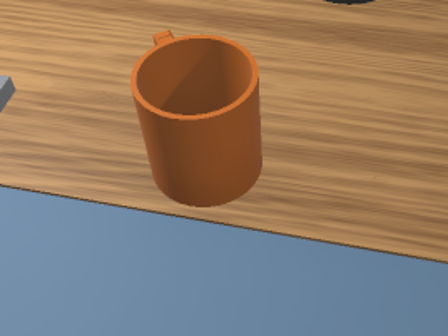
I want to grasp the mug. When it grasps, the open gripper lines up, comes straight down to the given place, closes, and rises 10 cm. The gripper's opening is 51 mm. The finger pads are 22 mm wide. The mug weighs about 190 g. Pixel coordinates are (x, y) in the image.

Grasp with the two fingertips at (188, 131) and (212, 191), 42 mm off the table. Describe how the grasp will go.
It's held firmly, and lifts cleanly.
